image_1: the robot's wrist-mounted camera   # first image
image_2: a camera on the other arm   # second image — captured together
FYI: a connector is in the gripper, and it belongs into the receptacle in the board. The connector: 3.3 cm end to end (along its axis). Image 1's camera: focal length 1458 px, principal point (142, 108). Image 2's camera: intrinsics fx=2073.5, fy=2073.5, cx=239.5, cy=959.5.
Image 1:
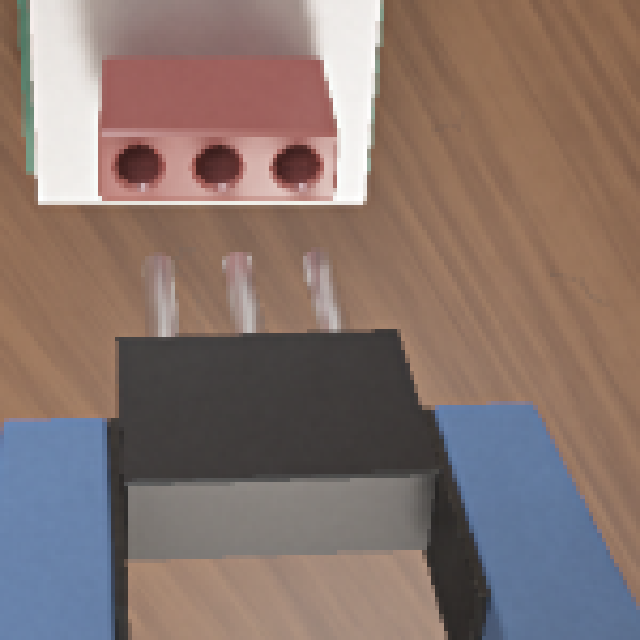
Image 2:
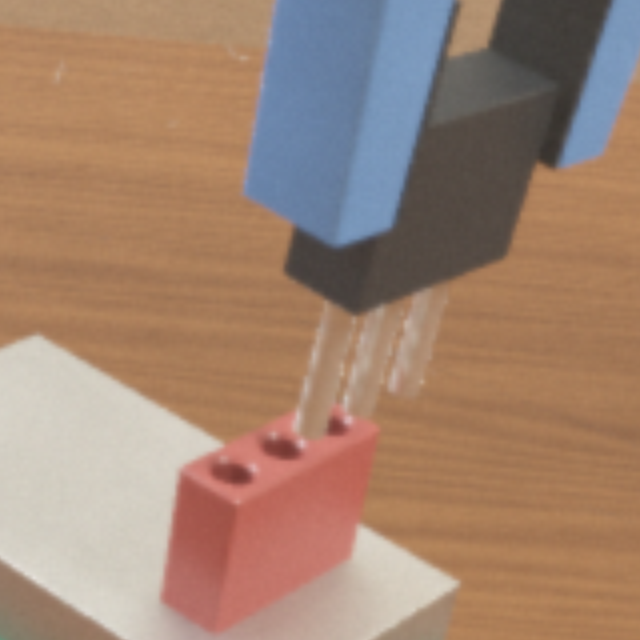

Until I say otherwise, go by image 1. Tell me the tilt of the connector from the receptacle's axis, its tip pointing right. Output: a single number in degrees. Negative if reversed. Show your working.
Tip at (237, 264)
30 mm back along its center line: (275, 488)
If it were straight, that would be at (256, 478)
The difference has a component of 17.9 px right
At about 12.3 px/mm, that's 17.9 / 12.3 = 1.5 mm
Its back end leans asin(1.5 / 30) = 3° that way, so its tip points left
Answer: -3
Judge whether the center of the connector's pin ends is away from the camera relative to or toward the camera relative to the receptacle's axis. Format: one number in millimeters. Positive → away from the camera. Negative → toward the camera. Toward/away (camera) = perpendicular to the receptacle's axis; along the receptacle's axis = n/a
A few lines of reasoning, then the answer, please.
Image 1: tip at (237, 264), receptacle at (218, 167)
Image 2: tip at (357, 410), receptacle at (282, 445)
Let g be the gap along the axis, d the offset away from image 1's camera, and s the offset to the right in image 1
s ≈ 1.2 mm
In image 1 it looks 9.7 mm out along the axis: 0.52 g + 0.85 d - 0.01 s = 9.7
In image 2 it looks 4.8 mm out along the axis: 0.86 g - 0.24 d + 0.44 s = 4.8
Solving: g = 7.0 mm, d = 7.2 mm
Answer: 7.2
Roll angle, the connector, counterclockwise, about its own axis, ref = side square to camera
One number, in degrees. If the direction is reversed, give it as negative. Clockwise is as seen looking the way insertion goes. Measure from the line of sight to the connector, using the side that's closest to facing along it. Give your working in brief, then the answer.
Across its tip, its midline runs from (142, 267) to (332, 261)
Square to the camera, that would run from (143, 279) to (332, 249)
So it's rolled about 9° clockwise
Answer: -9
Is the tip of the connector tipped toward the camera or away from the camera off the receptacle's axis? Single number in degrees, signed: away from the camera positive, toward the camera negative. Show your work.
Tip at (237, 264)
30 mm back along its center line: (275, 488)
If it were straight, that would be at (256, 478)
The difference has a component of 11.9 px away from the camera
At about 9.16 px/mm, that's 11.9 / 9.16 = 1.3 mm
Its back end leans asin(1.3 / 30) = 2° that way, so its tip points toward the camera
Answer: -2
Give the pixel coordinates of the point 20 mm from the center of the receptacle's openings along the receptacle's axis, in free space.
(226, 285)
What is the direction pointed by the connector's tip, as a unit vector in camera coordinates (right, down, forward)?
[-0.05, -0.52, 0.85]
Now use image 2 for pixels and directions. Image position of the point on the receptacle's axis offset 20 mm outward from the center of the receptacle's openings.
(315, 266)
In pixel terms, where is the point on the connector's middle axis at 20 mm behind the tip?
(409, 224)
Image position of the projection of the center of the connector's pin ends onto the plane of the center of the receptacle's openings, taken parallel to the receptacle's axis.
(344, 469)
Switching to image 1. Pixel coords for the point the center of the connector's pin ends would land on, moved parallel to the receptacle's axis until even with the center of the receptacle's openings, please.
(234, 225)
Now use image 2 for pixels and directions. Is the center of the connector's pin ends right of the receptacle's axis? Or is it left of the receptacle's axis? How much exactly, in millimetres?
6.8 mm right
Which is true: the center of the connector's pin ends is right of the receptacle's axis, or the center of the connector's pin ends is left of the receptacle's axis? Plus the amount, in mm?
6.8 mm right
